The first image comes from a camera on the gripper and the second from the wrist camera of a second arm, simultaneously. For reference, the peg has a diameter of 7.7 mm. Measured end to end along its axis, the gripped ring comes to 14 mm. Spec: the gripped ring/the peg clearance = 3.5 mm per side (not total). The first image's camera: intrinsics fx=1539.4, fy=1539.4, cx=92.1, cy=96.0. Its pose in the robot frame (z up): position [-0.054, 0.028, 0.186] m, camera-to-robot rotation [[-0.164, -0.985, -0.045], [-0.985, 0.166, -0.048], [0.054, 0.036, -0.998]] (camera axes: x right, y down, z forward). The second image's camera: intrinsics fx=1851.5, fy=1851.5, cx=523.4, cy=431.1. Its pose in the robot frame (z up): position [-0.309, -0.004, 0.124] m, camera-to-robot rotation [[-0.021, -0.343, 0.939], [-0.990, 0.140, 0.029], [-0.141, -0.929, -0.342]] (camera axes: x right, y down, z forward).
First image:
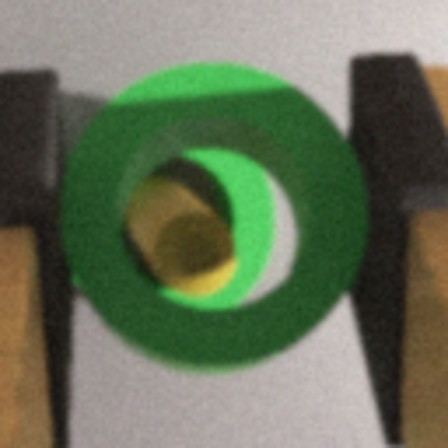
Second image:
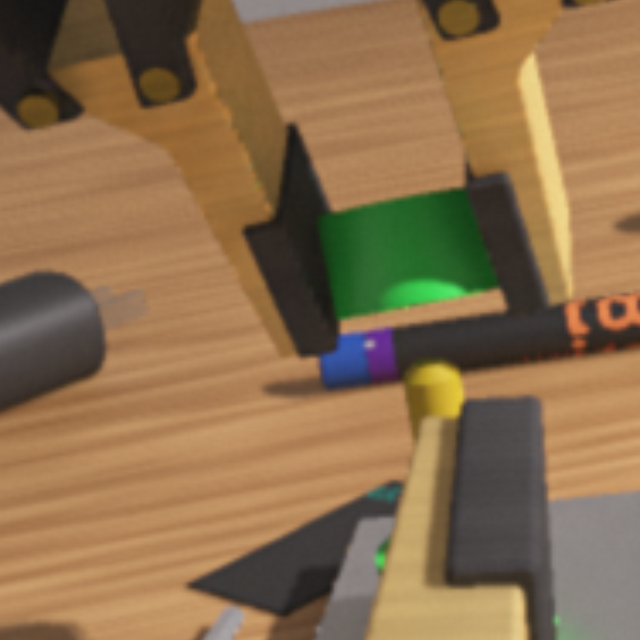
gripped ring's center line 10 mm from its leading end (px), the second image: [409, 230]
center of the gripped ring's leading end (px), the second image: [424, 304]
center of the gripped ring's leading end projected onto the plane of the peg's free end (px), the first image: [197, 225]
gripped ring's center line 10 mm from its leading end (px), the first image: [211, 218]
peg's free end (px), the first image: [197, 256]
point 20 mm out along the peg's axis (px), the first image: [229, 293]
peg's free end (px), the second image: [428, 362]
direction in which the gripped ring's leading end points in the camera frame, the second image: [0.19, 0.98, 0.07]

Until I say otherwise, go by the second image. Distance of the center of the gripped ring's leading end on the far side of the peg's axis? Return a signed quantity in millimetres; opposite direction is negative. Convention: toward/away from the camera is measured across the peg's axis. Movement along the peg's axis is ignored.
2.7
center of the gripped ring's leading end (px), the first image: [208, 235]

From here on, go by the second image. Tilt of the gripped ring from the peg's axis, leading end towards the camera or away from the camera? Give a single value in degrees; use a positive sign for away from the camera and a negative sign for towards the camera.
-15.9

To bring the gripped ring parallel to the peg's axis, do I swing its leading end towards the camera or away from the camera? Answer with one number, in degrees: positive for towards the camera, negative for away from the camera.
-15.9

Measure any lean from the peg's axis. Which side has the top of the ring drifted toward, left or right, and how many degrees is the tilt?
Left, 1.9°

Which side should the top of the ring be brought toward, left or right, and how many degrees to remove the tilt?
Right, 1.9°
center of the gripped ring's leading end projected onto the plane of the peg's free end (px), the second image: [432, 355]
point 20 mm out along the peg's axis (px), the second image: [403, 215]

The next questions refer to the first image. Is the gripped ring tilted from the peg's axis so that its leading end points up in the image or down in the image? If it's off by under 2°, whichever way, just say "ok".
down

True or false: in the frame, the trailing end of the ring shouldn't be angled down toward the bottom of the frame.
False
